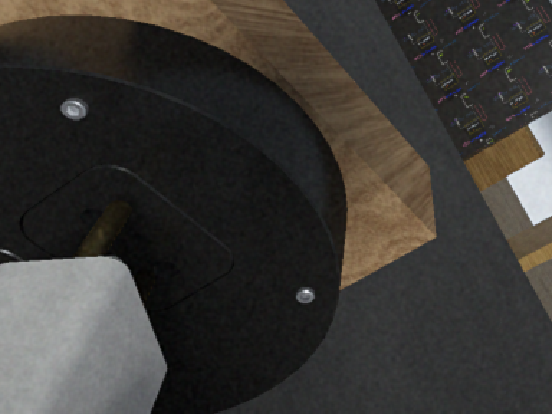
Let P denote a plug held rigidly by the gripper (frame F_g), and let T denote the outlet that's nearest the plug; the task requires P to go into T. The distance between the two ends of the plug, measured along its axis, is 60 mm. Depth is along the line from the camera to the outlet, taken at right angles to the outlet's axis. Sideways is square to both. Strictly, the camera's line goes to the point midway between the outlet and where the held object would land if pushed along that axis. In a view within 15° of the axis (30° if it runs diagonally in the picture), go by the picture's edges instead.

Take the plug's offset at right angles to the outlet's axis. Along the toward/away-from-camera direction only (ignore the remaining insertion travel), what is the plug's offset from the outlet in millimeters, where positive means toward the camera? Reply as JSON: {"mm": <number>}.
{"mm": 3.9}
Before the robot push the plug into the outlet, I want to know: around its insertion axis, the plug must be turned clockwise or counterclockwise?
Counterclockwise
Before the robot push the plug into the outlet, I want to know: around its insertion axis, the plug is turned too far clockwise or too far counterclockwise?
Too far clockwise
